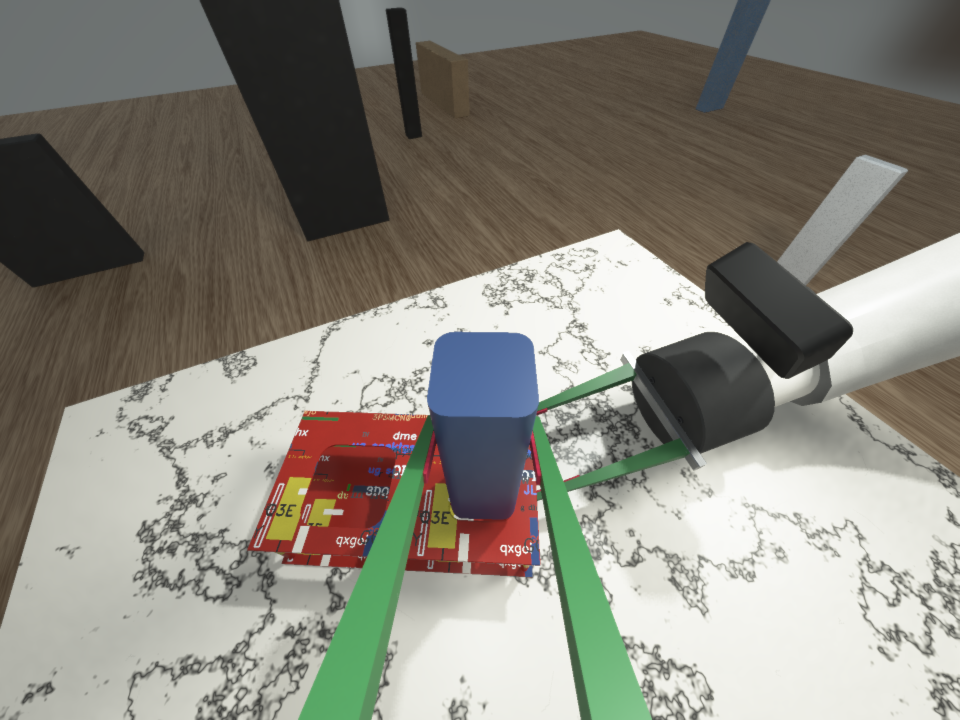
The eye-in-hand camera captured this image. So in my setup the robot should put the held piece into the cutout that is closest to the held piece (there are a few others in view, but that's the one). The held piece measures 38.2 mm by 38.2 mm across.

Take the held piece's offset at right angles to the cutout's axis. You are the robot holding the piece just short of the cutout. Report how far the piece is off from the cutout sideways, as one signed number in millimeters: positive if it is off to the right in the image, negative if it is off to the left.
+1.5 mm
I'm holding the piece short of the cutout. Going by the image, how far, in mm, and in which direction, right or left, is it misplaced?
1.5 mm, right
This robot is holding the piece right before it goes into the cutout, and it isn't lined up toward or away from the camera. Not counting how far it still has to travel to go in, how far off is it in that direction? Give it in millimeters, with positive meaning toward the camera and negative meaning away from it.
+2.1 mm
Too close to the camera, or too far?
Too close.
